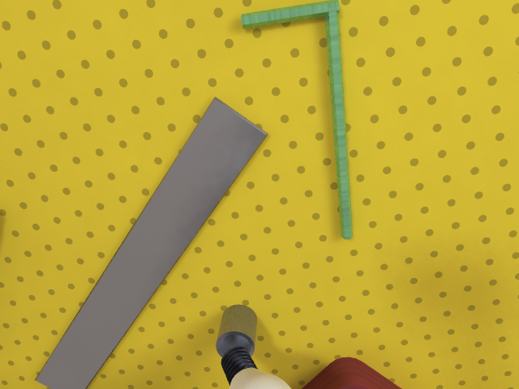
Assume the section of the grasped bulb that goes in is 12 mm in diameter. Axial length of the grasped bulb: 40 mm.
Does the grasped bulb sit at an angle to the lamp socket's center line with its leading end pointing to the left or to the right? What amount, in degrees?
26.5° left
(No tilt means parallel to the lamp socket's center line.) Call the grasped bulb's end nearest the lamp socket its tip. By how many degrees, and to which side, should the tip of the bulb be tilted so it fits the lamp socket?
26.5° to the right
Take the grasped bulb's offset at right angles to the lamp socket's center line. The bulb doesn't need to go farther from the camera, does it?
No, it doesn't.
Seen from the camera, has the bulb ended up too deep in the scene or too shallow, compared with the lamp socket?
Too deep
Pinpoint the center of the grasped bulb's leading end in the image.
(234, 357)
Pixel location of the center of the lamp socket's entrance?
(235, 347)
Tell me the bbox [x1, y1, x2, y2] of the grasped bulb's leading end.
[220, 345, 247, 369]
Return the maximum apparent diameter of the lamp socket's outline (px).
31
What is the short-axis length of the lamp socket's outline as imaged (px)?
25
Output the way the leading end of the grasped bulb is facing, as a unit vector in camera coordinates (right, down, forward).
[-0.40, -0.34, 0.85]
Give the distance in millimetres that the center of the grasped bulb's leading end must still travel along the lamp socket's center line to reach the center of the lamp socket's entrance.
3.6 mm
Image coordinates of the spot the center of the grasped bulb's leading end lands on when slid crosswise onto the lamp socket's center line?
(234, 353)
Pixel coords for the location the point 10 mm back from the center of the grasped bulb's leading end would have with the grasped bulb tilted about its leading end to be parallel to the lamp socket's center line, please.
(231, 378)
